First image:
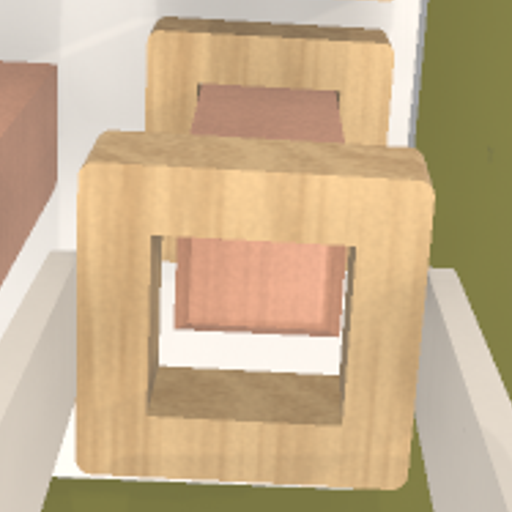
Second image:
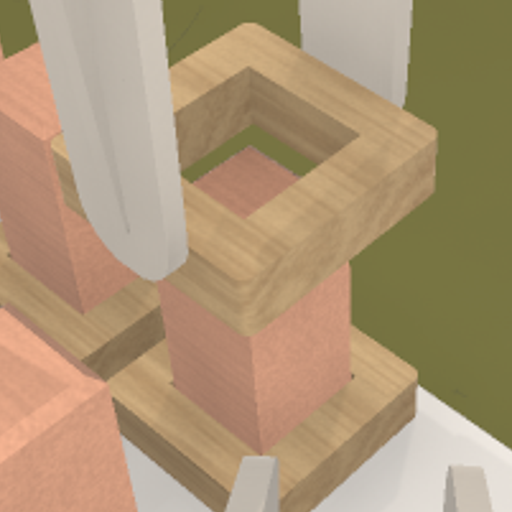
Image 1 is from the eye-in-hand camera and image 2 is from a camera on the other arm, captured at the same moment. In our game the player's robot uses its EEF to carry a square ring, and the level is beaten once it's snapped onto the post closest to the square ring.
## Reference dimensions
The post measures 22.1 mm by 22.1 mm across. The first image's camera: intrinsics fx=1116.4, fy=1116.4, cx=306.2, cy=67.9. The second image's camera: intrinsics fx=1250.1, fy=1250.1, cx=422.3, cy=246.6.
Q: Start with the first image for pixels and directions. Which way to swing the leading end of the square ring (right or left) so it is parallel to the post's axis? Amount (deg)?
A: 1° left
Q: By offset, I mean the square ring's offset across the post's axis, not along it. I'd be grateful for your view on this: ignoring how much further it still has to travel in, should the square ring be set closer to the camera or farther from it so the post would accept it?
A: closer
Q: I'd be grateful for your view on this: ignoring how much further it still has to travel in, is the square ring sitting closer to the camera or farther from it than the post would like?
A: farther
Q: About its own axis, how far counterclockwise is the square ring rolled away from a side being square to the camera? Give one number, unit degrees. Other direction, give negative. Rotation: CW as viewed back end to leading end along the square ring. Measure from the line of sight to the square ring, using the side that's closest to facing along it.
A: 2
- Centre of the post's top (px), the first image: (261, 262)
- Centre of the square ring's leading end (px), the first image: (253, 288)
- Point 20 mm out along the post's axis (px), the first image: (258, 337)
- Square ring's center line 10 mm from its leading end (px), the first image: (249, 326)
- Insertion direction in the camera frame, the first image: [-0.02, -0.25, 0.97]
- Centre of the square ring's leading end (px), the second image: (251, 195)
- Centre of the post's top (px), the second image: (246, 200)
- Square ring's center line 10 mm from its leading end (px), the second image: (246, 145)
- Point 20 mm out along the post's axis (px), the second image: (237, 97)
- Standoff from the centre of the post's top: 3 mm
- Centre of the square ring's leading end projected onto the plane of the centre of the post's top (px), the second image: (252, 210)
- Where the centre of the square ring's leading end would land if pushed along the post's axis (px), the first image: (253, 278)
